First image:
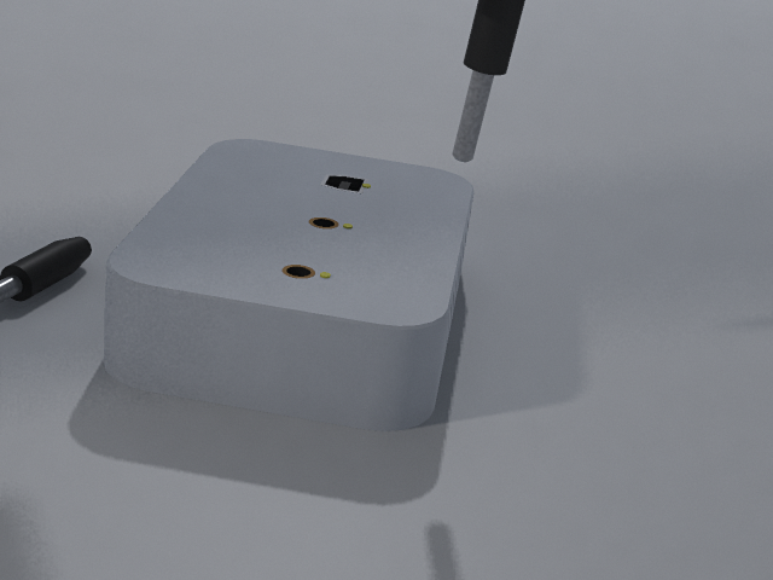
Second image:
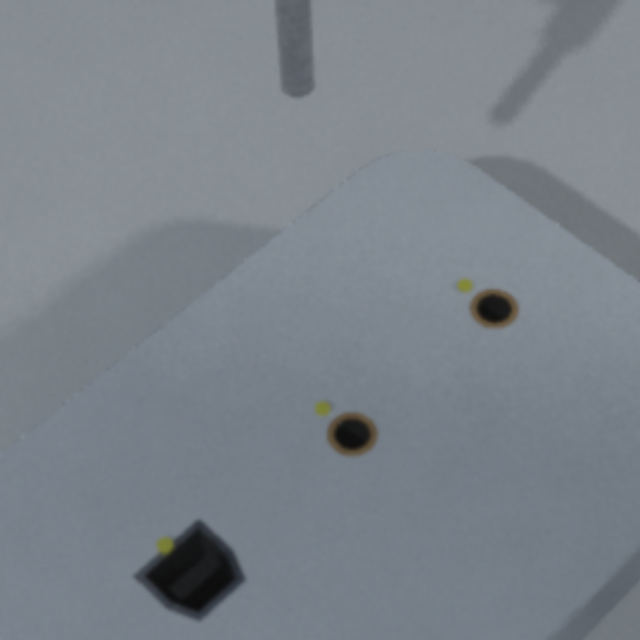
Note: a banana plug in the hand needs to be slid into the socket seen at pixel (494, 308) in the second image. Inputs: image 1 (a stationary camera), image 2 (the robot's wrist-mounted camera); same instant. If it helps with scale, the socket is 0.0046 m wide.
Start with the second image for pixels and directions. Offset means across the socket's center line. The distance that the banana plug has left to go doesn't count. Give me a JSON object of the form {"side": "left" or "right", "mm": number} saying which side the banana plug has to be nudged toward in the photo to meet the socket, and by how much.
{"side": "right", "mm": 25.7}
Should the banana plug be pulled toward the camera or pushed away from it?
pulled
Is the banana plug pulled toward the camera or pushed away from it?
pushed
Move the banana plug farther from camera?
No
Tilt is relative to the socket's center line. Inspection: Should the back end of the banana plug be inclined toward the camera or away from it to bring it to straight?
The back end should be inclined 6° toward the camera.
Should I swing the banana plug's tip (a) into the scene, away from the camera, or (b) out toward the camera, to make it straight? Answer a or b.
a
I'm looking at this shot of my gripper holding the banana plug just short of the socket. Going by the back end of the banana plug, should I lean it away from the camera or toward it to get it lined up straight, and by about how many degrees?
Toward the camera, 6°
